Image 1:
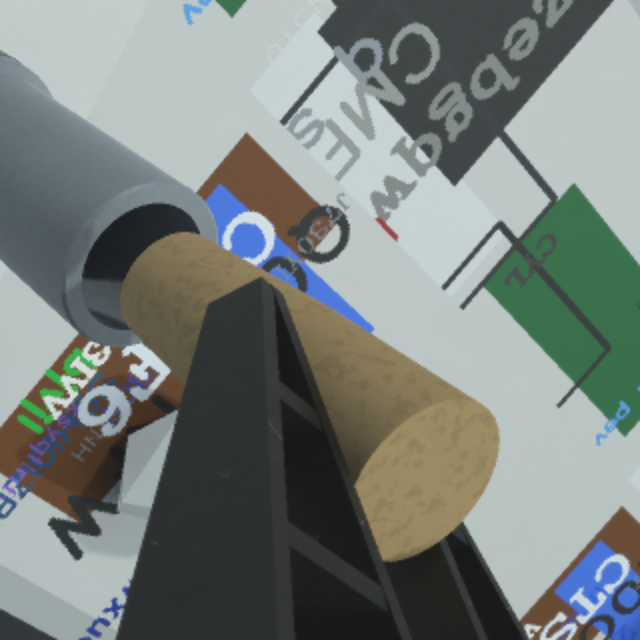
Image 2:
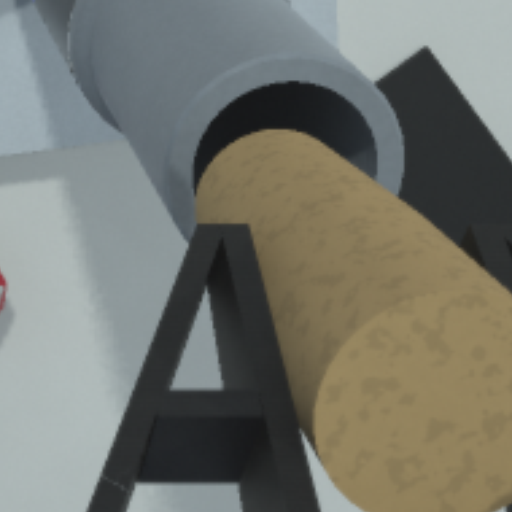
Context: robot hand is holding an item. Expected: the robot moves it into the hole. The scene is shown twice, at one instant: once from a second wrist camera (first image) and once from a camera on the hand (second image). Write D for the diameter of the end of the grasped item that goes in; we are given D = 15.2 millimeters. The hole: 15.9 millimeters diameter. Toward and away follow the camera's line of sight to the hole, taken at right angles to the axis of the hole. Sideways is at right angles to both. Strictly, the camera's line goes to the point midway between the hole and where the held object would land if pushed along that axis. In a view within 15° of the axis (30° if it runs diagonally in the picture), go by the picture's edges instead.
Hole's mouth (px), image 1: (142, 267)
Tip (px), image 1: (170, 285)
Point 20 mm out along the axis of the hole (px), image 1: (248, 350)
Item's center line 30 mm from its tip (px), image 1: (363, 434)
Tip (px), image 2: (271, 202)
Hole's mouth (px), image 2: (284, 170)
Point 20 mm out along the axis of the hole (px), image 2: (354, 257)
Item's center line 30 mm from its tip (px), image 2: (401, 359)
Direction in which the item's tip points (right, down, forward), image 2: [-0.04, -0.29, 0.96]
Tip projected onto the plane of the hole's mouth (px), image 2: (245, 166)
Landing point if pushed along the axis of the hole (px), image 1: (126, 251)
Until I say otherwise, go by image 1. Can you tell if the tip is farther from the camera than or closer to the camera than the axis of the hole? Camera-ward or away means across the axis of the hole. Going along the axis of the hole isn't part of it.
Closer
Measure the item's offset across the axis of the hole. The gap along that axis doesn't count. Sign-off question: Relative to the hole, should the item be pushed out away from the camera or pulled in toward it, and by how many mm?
Out away from the camera, 3.4 mm
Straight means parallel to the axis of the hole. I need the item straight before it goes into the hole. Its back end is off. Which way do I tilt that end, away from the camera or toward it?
Toward the camera.
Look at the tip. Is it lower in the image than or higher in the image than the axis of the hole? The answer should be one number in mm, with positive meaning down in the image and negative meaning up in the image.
-0.3
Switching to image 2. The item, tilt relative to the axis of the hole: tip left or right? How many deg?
Left, 1.6°
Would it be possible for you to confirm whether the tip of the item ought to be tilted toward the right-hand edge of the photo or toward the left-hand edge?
It ought to be tilted toward the right-hand edge.
